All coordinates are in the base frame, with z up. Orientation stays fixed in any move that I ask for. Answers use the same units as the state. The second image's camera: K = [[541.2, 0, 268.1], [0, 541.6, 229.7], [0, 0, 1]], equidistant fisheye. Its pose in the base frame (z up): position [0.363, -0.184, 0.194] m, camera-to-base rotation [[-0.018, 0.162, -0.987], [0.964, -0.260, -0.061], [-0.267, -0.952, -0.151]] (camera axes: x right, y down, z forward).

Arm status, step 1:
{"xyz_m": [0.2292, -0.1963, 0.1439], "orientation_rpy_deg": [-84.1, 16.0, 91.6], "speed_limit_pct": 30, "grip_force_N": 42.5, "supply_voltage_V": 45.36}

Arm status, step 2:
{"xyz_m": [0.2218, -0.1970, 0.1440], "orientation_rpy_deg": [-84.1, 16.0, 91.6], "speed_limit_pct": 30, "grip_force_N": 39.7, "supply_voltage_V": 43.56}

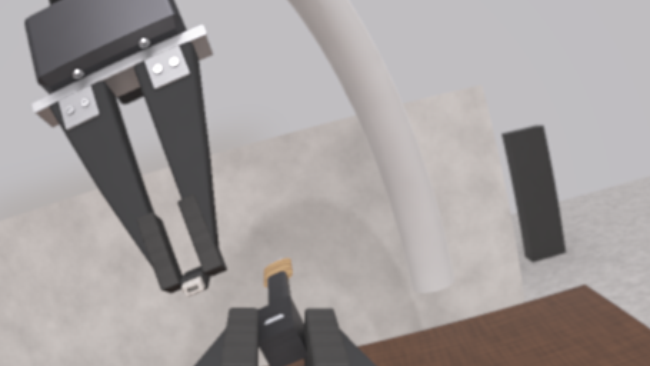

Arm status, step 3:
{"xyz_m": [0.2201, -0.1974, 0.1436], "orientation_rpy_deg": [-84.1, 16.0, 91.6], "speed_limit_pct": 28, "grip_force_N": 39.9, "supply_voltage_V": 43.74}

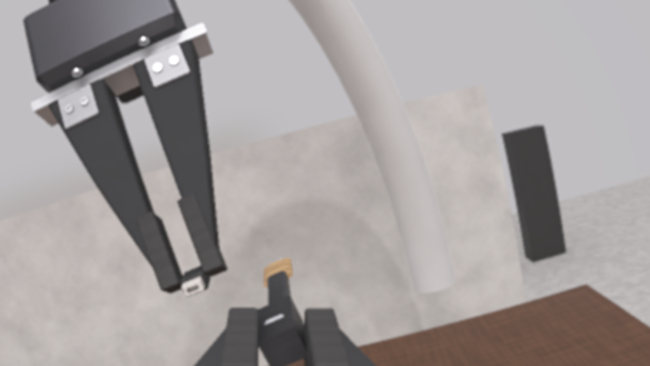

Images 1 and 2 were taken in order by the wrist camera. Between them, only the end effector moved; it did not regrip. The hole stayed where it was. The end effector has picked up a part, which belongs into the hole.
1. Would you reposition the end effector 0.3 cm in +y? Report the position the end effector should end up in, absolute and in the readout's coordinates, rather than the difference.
[0.2201, -0.1944, 0.1436]

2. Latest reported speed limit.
28%
